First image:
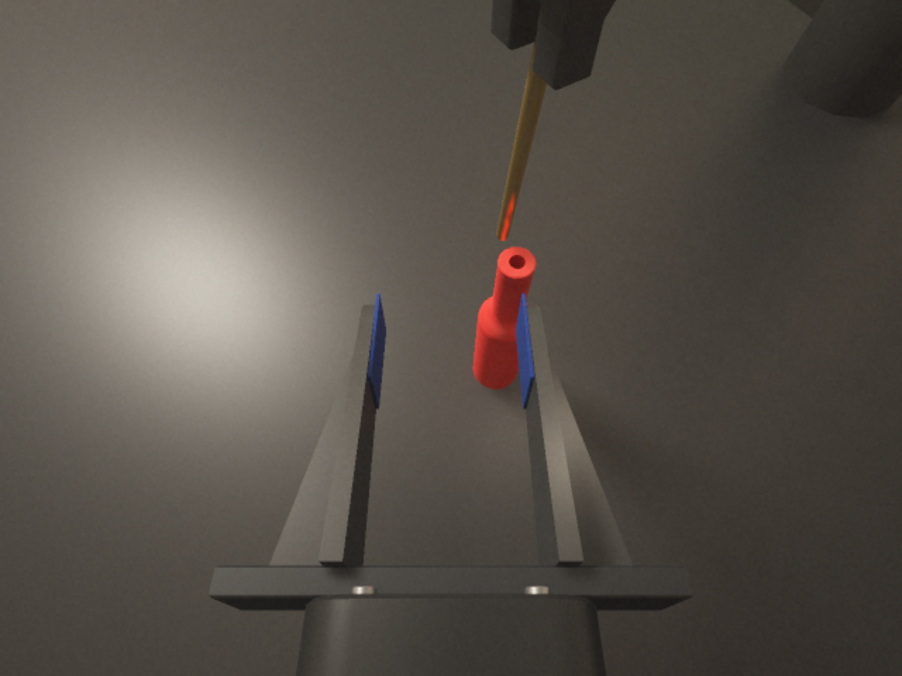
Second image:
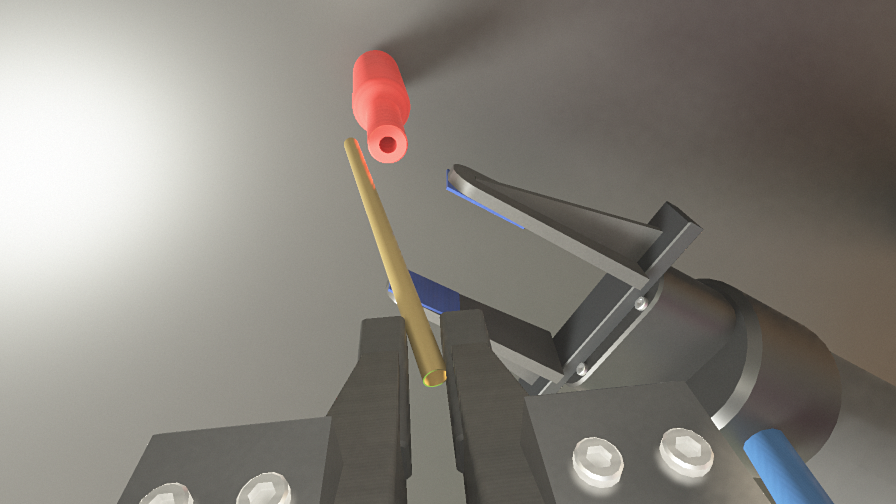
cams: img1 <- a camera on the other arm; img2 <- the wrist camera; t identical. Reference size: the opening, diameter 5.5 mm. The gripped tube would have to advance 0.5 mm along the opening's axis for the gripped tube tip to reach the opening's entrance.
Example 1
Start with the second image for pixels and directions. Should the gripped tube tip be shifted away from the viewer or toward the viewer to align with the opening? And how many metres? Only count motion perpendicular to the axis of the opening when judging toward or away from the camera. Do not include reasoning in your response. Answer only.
0.0008 m away
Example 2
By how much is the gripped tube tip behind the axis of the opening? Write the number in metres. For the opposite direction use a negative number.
-0.0008
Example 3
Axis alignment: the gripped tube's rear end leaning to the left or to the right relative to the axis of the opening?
right
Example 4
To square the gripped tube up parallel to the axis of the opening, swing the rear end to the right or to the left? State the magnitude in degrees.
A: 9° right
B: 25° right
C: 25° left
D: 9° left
D
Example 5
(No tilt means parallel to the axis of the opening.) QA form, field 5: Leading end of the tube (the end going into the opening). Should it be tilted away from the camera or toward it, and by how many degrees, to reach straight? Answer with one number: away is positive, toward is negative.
4°
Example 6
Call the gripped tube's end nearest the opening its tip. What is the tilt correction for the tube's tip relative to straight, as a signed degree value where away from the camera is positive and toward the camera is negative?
+4°
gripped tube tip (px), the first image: (502, 235)
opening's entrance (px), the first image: (517, 261)
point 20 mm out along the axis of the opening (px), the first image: (525, 224)
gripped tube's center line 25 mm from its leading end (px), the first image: (511, 195)
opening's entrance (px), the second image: (388, 144)
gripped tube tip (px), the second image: (350, 144)
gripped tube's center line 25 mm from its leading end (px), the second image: (364, 182)
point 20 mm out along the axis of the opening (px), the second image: (392, 170)
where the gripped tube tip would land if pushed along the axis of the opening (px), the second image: (350, 143)
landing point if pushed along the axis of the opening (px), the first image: (502, 235)
